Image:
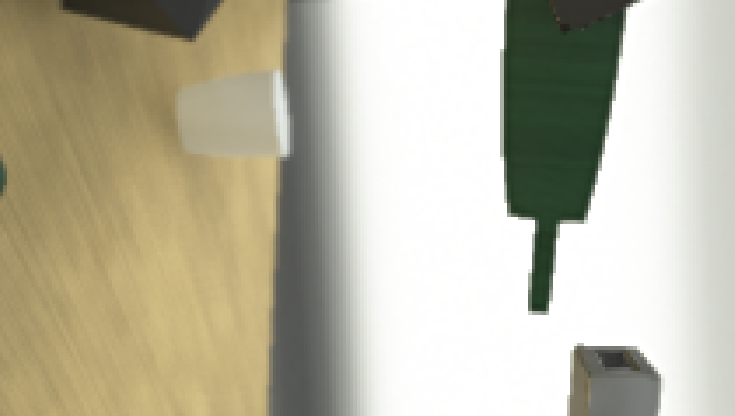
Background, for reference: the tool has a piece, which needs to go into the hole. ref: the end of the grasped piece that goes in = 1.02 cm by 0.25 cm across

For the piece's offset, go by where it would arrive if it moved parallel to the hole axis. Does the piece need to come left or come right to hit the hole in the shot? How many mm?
Right, 8.2 mm
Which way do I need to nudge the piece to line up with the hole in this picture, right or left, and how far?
Right, 8.2 mm
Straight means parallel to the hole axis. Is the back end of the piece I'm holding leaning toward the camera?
Yes.
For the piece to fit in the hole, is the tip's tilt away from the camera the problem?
Yes
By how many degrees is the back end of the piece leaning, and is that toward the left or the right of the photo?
1.6°, toward the right.
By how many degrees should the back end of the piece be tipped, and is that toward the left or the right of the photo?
1.6°, toward the left.
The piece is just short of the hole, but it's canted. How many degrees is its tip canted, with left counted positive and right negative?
+1.6°
